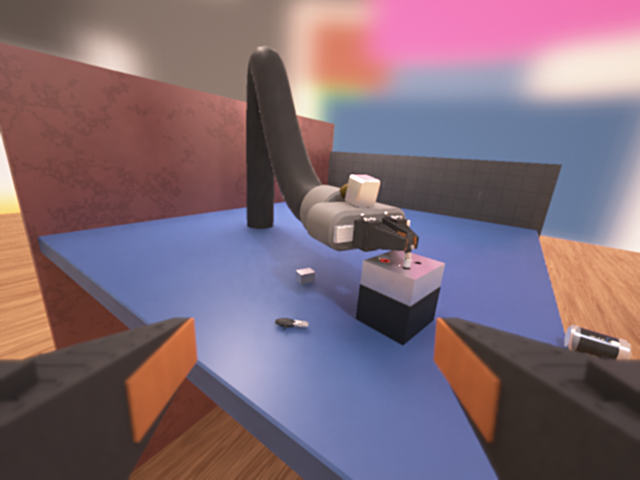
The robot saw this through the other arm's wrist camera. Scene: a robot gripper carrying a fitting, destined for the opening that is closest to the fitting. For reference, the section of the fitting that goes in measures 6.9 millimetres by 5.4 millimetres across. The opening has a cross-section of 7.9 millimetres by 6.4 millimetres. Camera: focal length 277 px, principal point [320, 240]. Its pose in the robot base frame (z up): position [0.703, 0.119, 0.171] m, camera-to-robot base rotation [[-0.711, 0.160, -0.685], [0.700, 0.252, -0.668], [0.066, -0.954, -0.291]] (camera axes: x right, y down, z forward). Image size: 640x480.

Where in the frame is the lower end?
[406, 266]
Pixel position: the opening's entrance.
[406, 268]
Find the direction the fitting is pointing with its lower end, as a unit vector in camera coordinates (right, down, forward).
[-0.02, 0.98, 0.22]
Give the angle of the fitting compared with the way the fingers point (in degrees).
85 deg
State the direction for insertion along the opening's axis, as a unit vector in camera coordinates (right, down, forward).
[-0.07, 0.95, 0.29]
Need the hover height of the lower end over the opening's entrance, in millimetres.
2 mm
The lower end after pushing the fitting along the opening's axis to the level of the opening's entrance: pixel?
[406, 268]
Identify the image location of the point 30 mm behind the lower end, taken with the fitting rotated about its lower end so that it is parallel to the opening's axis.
[411, 237]
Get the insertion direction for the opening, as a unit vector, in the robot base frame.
[0.00, 0.00, -1.00]
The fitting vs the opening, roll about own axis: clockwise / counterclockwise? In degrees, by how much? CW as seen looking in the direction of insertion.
Unclear from this view: somewhere between 35 deg clockwise and 28 deg counterclockwise. A closer look or another angle would help.
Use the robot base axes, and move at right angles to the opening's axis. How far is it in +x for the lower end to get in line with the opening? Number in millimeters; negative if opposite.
-1
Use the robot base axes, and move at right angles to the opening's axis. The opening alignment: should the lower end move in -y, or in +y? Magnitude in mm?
-y, 1 mm
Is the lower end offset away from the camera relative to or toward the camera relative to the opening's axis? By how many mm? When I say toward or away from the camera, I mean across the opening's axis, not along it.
Hard to tell from this view: probably between 10 mm toward and 2 mm away. I'd look again from closer, or from another side.
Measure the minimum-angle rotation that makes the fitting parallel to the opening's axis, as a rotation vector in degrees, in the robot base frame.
[-5, 1, 0]
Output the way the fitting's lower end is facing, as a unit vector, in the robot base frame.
[0.02, 0.09, -1.00]
